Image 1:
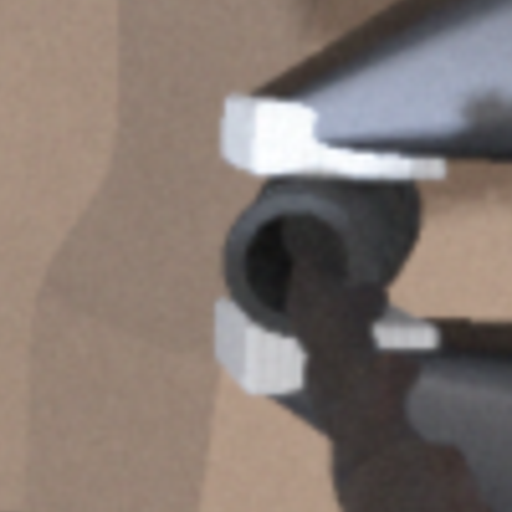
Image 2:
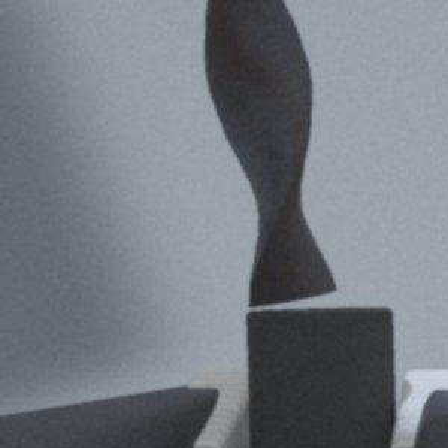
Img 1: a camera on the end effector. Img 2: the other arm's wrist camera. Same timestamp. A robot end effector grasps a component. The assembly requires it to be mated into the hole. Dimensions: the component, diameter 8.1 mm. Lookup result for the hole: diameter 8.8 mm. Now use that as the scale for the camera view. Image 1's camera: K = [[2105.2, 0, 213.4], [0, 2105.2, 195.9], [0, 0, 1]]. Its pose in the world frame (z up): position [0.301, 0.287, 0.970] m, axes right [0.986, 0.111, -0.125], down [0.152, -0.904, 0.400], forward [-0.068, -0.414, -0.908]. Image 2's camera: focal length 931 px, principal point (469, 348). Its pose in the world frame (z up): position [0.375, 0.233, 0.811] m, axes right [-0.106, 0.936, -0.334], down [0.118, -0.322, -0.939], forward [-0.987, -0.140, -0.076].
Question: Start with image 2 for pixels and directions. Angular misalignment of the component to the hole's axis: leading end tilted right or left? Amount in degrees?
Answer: right, 6.7 degrees
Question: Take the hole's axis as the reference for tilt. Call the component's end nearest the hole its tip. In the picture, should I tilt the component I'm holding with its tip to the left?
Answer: Yes
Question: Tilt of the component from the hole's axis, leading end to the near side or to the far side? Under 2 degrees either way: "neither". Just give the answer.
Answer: far side
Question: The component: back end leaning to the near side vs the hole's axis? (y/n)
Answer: yes
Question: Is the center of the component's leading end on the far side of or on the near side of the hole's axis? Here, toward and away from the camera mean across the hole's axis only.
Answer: near side
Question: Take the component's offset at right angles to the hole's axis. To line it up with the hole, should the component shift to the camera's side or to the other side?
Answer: the other side
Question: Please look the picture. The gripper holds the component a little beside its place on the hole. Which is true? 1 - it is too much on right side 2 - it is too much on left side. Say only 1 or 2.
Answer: 2
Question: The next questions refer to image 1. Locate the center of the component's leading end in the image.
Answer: (331, 287)
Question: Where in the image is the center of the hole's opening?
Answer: (296, 264)
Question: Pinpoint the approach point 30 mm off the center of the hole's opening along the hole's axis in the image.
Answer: (240, 320)
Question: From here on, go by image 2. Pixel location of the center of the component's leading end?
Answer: (293, 297)
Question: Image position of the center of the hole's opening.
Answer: (320, 308)
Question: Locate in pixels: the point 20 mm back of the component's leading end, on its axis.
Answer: (254, 46)
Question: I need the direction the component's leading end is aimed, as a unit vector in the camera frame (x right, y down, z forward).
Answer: [0.11, 0.97, 0.23]
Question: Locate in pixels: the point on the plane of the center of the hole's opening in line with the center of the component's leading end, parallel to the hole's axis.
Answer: (294, 308)
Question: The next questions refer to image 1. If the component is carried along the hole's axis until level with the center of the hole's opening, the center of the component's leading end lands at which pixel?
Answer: (332, 286)
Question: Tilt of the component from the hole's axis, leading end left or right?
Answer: left
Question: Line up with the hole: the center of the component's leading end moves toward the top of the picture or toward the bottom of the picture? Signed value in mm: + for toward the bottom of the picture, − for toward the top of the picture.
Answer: -2
